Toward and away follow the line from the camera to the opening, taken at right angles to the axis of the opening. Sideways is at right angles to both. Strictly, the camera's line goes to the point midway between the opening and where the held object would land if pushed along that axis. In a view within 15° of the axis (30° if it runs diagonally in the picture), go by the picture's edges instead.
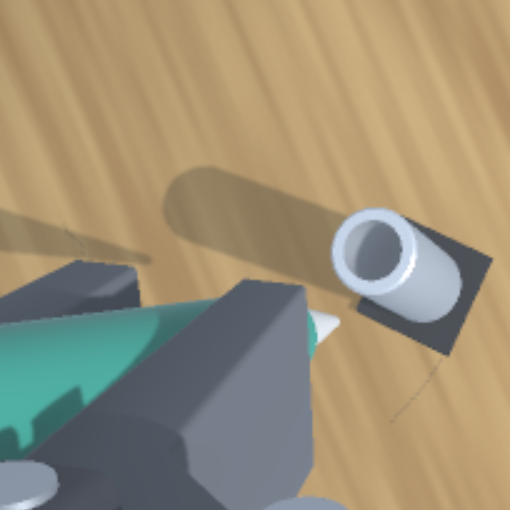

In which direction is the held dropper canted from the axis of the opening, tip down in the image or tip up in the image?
Up

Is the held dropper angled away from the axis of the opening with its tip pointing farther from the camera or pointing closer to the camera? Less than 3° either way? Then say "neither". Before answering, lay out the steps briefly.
Tip at (334, 321)
50 mm back along its center line: (142, 366)
If it were straight, that would be at (99, 223)
The difference has a component of 93.7 px closer to the camera
At about 11.66 px/mm, that's 93.7 / 11.66 = 8.0 mm
Its back end leans asin(8.0 / 50) = 9° that way, so its tip points farther from the camera
Final answer: Farther
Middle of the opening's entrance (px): (372, 250)
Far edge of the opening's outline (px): (346, 236)
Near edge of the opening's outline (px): (398, 264)
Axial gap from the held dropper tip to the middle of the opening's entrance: 1.7 mm
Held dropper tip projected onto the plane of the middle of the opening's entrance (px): (339, 323)
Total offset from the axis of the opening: 10.2 mm
